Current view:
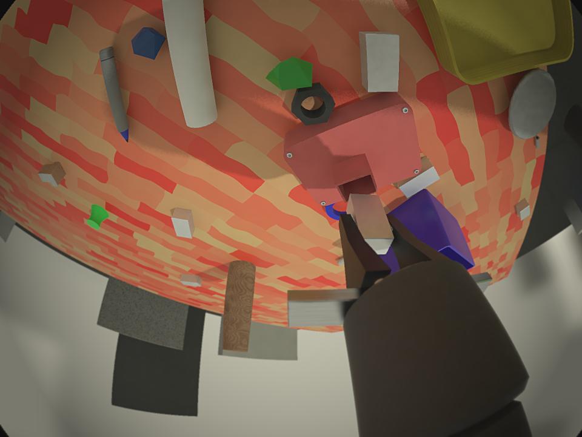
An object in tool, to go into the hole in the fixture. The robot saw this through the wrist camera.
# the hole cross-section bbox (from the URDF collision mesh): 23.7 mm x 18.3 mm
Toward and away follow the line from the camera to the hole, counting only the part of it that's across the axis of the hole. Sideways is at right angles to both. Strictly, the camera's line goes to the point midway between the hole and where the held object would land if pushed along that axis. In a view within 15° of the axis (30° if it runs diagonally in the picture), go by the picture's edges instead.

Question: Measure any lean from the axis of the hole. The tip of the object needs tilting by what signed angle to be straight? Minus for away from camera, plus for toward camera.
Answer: +7.6°
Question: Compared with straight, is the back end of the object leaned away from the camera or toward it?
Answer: Toward the camera
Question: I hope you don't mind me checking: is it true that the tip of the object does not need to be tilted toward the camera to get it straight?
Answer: No
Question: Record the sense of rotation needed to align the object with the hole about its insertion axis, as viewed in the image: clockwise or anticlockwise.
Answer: anticlockwise
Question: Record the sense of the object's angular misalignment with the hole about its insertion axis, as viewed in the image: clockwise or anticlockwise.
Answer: clockwise
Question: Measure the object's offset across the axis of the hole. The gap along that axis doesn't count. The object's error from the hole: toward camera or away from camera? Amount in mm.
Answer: Away from camera, 7 mm.
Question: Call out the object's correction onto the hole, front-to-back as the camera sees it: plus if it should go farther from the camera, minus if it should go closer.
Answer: -7 mm
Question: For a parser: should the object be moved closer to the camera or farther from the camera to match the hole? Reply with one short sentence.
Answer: It should be moved closer to the camera.
